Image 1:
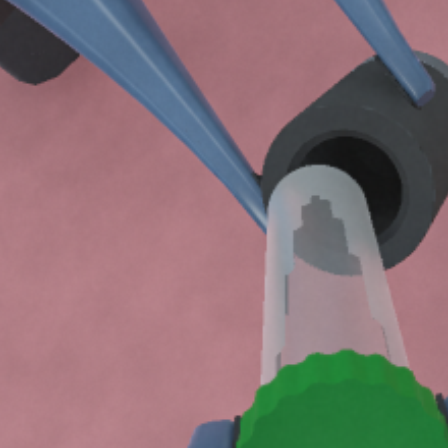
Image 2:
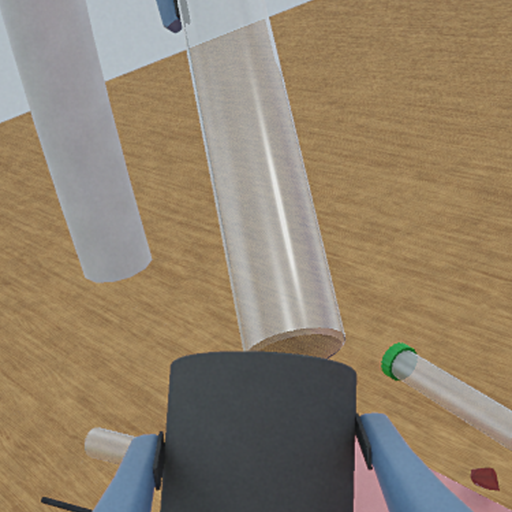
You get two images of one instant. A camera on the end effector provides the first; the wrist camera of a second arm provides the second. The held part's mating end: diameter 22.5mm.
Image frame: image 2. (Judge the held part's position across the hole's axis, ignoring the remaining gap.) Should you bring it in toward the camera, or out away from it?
Out away from it
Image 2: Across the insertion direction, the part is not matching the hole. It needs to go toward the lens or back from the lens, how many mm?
Back from the lens, 1.2 mm.
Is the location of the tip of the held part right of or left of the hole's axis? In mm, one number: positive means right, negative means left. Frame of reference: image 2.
7.0
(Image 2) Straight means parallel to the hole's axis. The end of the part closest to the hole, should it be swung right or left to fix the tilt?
It should be swung left.
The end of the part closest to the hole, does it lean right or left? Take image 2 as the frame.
It leans right.
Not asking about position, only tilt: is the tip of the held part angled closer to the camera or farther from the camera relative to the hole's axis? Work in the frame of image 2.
closer
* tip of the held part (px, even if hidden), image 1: [317, 212]
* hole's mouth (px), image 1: [346, 192]
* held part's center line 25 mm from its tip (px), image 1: [321, 244]
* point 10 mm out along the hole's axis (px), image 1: [335, 205]
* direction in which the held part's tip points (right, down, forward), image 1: [-0.05, -0.34, 0.94]
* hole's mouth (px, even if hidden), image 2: [263, 369]
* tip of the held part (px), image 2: [296, 353]
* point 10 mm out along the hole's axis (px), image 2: [265, 325]
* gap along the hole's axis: 3.6 mm
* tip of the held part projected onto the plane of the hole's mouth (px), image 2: [295, 370]
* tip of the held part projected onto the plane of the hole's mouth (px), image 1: [321, 208]
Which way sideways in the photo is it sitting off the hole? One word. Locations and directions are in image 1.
left
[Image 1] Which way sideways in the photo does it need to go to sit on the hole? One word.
right
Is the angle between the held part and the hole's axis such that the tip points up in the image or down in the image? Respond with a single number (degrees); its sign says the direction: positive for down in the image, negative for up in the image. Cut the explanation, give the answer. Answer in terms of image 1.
2
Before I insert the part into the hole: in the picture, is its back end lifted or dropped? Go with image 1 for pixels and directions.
Lifted
